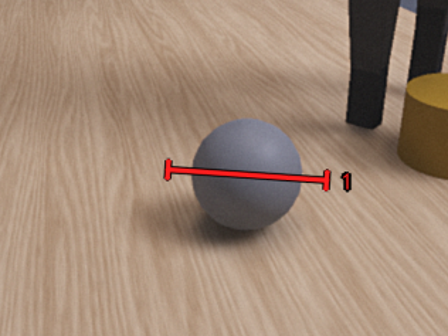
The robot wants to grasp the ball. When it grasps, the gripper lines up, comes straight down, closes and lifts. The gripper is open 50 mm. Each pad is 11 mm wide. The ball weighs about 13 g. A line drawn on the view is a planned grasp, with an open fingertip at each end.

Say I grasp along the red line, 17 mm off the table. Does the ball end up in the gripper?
Yes
